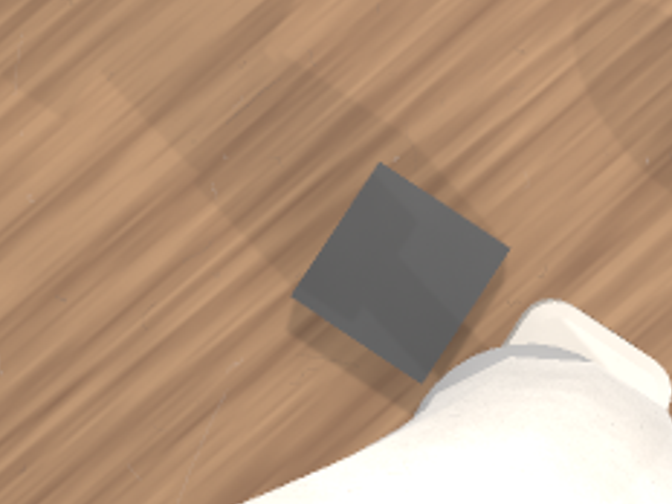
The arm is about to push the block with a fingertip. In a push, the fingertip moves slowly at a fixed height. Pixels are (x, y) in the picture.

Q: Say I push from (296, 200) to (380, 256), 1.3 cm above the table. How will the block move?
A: It slides along with almost no turn.
